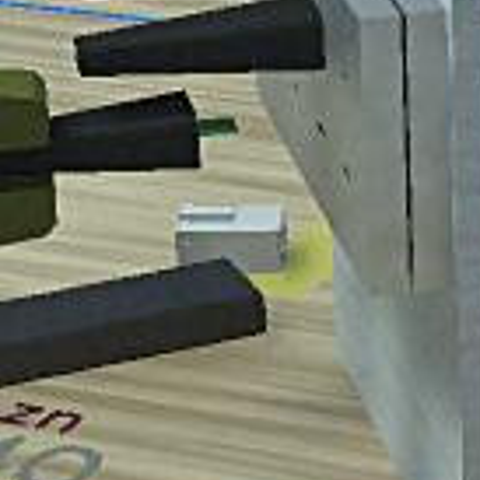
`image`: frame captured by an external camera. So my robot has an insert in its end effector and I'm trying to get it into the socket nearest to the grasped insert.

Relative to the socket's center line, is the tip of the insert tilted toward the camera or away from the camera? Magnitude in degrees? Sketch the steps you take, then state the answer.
If it were straight, the insert would be seen about 82° from end-on
It's seen about 82° from end-on
Its tail end leans 82 - 82 = 0°
Answer: 0°

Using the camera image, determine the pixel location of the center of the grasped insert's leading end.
(235, 124)

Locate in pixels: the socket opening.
(320, 127)

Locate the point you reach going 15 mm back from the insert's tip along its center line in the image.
(117, 137)

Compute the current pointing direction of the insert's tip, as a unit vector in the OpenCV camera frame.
[0.98, -0.13, 0.16]

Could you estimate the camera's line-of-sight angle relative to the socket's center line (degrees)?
80°

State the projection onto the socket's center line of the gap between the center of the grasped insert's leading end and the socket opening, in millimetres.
11.0 mm

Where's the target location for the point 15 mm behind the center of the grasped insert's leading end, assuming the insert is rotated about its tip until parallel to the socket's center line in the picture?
(117, 137)

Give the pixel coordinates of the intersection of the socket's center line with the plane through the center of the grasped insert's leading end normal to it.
(235, 137)

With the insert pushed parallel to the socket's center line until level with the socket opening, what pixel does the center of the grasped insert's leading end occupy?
(320, 114)
